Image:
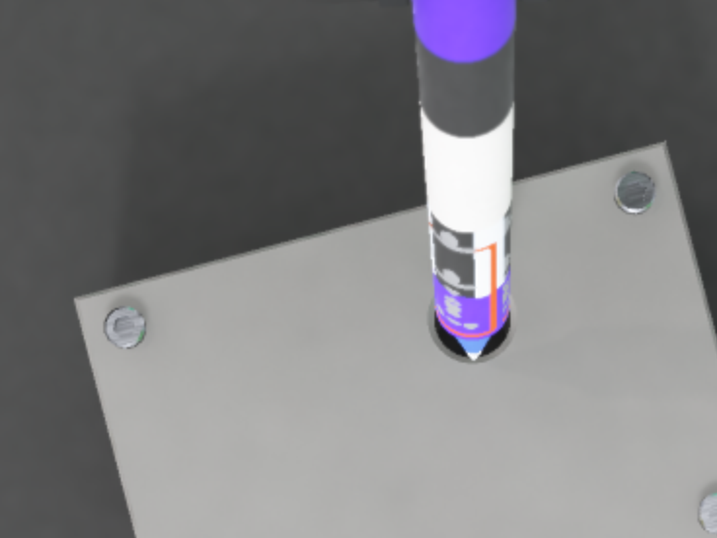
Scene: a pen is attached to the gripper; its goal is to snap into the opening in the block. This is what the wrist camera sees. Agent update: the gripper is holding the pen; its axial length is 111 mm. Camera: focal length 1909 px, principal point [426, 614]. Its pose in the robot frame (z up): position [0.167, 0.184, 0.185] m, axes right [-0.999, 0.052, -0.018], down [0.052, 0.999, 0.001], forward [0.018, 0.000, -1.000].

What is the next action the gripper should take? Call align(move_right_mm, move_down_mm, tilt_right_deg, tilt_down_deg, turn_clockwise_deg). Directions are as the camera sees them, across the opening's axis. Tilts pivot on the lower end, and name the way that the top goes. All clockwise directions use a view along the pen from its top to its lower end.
align(-0.2, -5.0, 1, 14, 0)
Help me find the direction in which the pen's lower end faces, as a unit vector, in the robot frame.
[0.00, 0.24, -0.97]
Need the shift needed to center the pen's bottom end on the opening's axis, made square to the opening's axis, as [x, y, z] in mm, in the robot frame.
[-0.1, -5.0, 0.0]
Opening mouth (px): [472, 318]
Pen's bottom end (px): [473, 356]
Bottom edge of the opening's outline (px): [472, 356]
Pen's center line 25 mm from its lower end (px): [471, 272]
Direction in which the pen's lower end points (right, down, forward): [0.03, 0.24, 0.97]
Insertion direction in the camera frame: [0.02, 0.00, 1.00]
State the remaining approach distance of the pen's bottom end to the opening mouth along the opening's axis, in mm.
Hard to tell when looking along the axis: roughly 0 to 18 mm. A side view would help.
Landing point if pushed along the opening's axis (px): [473, 358]
